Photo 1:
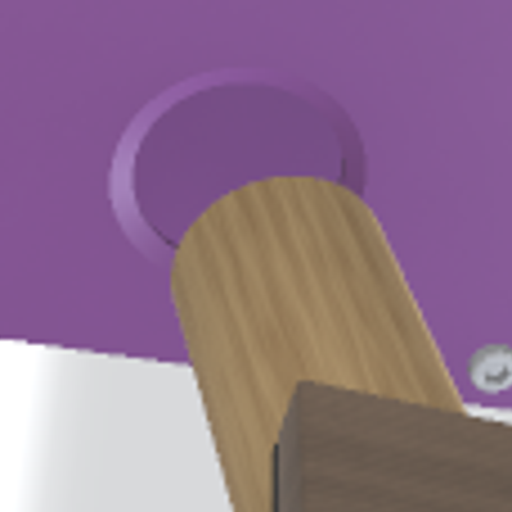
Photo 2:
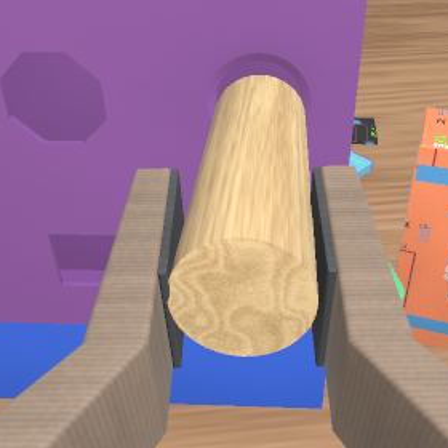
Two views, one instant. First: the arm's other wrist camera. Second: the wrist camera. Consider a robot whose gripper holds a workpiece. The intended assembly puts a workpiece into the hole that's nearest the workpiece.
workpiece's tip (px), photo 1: (278, 268)
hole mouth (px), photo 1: (239, 181)
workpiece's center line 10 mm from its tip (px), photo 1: (307, 346)
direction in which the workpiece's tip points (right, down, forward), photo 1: [-0.22, -0.56, 0.80]
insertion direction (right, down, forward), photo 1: [-0.12, -0.57, 0.82]
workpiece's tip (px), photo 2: (259, 118)
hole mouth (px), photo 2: (258, 102)
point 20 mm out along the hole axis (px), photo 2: (255, 151)
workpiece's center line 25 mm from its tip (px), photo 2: (253, 179)
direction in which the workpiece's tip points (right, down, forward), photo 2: [0.07, -0.49, 0.87]
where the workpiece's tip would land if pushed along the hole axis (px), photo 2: (261, 92)
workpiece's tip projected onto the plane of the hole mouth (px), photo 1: (263, 190)
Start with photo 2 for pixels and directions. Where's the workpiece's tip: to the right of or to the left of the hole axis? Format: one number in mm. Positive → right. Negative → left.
+0.4
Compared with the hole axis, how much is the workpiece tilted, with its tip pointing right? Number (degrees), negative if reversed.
+1
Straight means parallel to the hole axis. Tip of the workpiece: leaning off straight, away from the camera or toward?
Away
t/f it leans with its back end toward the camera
true
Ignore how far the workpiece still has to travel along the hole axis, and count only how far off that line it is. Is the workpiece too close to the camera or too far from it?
Too close
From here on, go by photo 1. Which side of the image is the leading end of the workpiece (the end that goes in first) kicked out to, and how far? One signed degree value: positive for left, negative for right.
6°
